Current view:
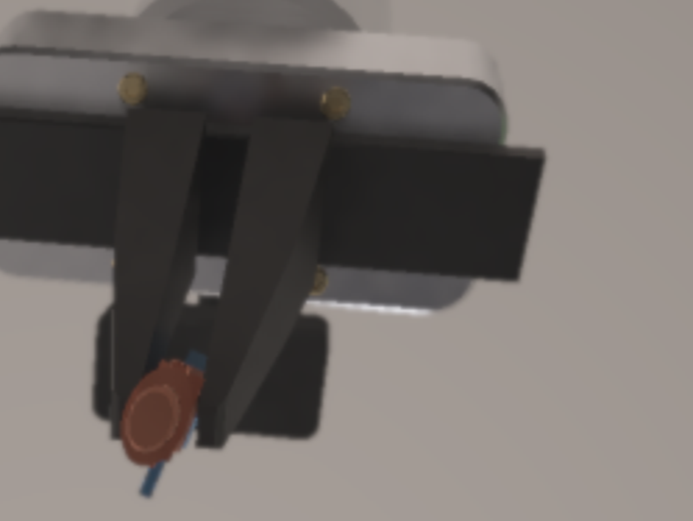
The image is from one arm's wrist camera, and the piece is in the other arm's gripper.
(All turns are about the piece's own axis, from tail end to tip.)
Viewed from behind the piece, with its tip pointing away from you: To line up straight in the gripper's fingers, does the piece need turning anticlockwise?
no
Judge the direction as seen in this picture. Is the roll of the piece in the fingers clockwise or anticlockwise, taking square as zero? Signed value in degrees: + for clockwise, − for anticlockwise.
18
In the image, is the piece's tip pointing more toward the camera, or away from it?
toward
